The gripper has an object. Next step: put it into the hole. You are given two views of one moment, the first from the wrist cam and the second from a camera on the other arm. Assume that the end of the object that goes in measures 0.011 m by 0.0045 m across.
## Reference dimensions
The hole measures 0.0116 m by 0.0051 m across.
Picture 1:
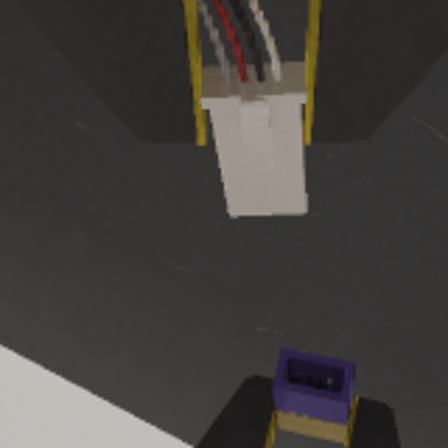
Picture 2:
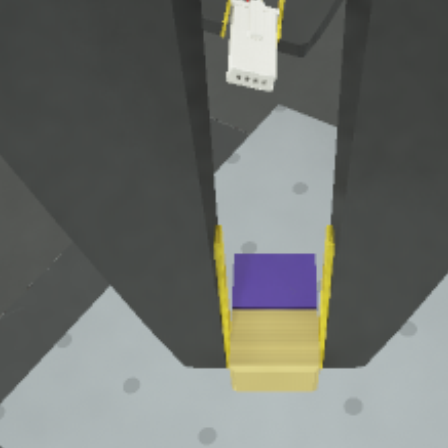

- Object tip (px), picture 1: (267, 202)
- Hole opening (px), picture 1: (314, 374)
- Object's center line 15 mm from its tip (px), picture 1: (260, 140)
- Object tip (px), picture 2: (251, 79)
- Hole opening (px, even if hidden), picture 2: (274, 267)
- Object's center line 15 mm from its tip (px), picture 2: (252, 41)
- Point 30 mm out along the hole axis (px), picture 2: (275, 156)
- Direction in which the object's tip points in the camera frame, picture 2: [0.00, 0.85, -0.53]
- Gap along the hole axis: 57.6 mm
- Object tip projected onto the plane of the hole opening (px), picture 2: (245, 272)
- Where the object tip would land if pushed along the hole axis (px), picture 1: (287, 361)

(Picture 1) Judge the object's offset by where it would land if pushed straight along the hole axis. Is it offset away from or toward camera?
Away

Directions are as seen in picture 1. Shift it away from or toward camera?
Toward

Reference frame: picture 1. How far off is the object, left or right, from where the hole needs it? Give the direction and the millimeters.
4.9 mm left

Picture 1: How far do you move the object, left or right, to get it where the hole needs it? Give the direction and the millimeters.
4.9 mm right

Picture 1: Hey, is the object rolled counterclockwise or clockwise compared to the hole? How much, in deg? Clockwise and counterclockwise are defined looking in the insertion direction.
14.2° counterclockwise

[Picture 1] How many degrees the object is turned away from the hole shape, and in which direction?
14.2° counterclockwise

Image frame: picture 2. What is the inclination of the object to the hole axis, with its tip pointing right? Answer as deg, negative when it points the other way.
0.0

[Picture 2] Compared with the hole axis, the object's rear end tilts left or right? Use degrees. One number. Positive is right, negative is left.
0.0
